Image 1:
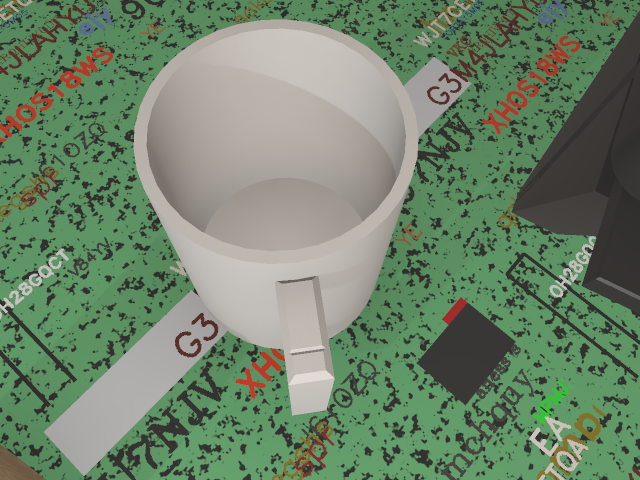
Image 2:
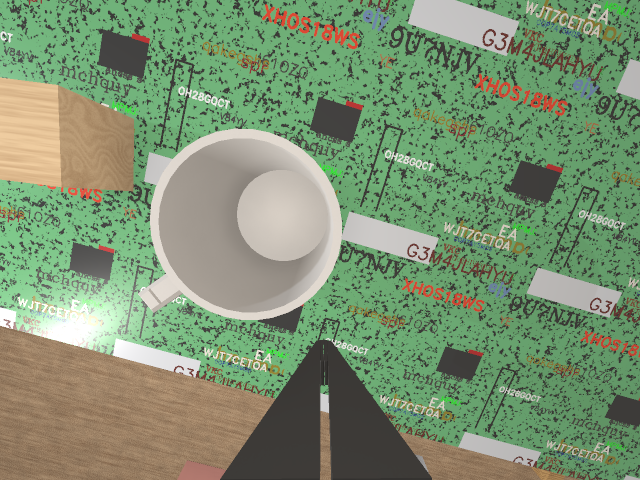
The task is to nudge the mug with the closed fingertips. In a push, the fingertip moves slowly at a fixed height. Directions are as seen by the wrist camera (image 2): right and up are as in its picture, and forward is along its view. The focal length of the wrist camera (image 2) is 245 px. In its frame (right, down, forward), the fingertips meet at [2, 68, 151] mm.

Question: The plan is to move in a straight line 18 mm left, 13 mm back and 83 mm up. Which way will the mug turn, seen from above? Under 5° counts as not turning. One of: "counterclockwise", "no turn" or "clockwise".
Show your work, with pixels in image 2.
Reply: The push goes from [323, 351] to [293, 214].
In image 2, it goes mostly up.
The center of mass is at [264, 225]. Projected to the push's height, it's at [258, 228].
The push's line passes right of the center of mass.
Pushing up, right of the center of mass, turns it counterclockwise.
Answer: counterclockwise

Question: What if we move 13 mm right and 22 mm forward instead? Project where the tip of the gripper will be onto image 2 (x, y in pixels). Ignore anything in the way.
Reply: [342, 336]
